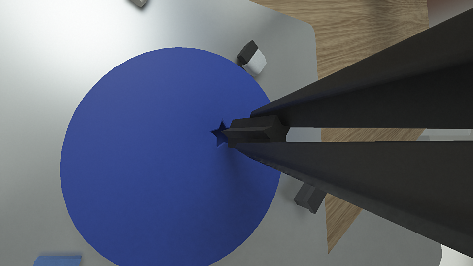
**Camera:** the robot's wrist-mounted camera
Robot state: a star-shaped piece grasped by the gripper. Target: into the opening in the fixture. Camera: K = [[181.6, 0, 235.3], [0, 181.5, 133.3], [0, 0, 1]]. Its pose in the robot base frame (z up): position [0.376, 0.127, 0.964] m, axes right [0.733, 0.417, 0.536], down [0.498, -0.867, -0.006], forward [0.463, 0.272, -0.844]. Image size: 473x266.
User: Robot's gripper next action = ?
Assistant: It's lined up and straight, so push it straight in.
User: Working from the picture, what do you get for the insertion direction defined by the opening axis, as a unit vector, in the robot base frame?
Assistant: [0.00, 0.00, -1.00]
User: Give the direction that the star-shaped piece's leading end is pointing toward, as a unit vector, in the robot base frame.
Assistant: [0.00, 0.01, -1.00]
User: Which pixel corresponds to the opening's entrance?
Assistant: [223, 134]
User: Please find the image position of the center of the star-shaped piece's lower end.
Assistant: [233, 134]
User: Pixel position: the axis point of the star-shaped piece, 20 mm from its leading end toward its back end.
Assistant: [249, 134]
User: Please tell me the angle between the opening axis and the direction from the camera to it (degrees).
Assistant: 29 deg
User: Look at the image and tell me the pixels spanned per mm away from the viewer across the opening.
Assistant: 1.0
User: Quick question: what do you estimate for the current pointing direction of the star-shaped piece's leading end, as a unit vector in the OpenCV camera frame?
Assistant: [-0.53, 0.00, 0.85]
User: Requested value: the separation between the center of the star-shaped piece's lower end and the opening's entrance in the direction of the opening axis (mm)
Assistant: 16.0 mm
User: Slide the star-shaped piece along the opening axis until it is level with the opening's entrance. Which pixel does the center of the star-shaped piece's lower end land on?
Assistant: [224, 134]
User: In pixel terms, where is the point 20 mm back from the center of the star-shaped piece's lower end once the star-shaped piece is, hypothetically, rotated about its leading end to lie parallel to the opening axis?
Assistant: [249, 134]
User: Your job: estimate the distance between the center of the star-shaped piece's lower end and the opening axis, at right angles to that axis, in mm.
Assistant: 0.1 mm
